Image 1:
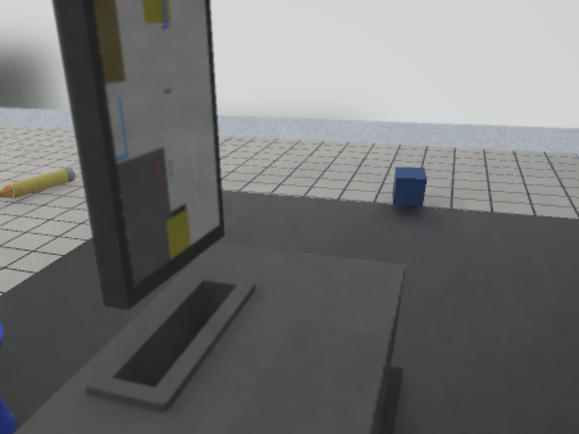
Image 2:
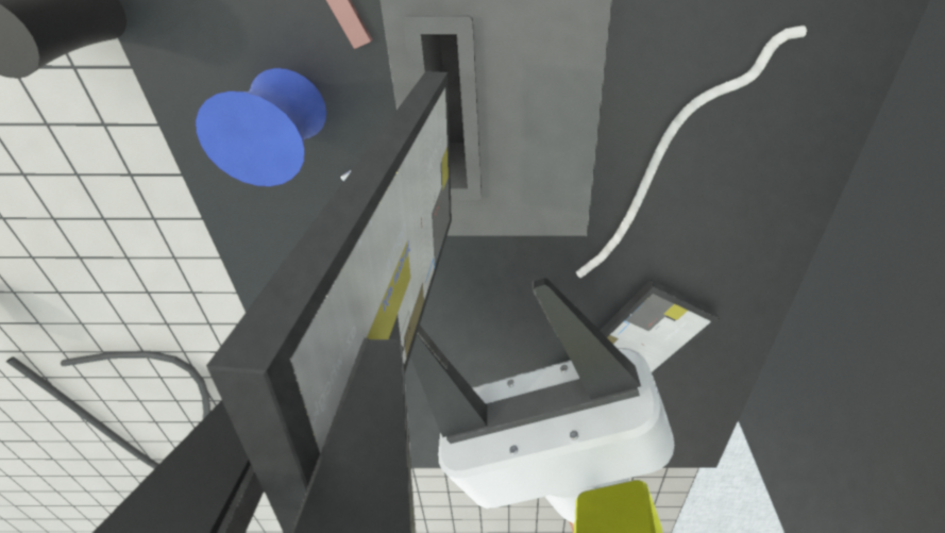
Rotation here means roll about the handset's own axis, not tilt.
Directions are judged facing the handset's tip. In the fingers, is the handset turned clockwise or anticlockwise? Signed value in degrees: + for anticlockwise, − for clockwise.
2.9

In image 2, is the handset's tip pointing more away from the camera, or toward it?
away

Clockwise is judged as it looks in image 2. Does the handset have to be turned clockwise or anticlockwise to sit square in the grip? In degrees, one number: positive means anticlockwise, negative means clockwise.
2.9

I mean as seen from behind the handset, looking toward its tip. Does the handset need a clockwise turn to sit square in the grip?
no

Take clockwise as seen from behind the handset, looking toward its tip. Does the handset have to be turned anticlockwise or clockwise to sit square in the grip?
anticlockwise
